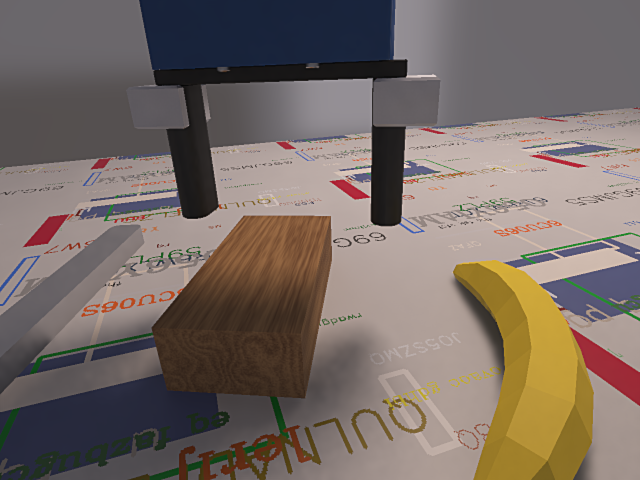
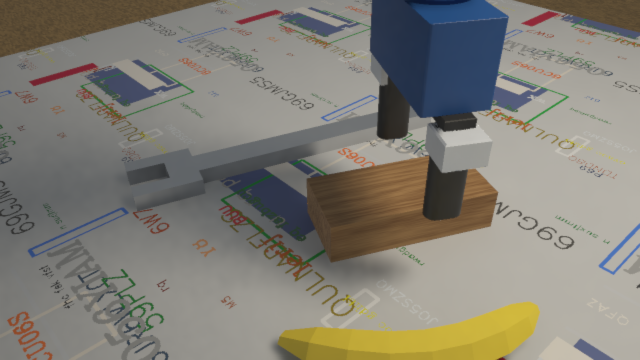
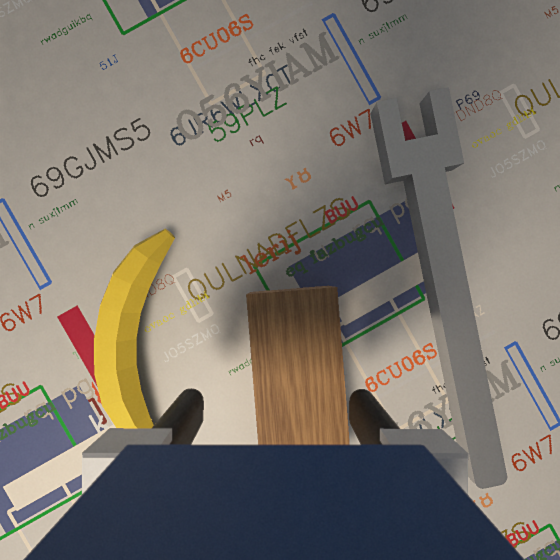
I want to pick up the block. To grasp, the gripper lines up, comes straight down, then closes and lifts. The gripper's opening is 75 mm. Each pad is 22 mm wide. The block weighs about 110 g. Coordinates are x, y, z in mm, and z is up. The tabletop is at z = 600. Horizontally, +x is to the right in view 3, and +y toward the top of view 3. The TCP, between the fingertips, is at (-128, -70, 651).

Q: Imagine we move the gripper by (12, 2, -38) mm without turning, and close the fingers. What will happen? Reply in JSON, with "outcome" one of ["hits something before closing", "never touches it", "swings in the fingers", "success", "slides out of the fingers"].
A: {"outcome": "success"}

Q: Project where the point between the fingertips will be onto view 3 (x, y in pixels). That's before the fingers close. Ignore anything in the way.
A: (295, 378)

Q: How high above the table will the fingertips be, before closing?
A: 13 mm
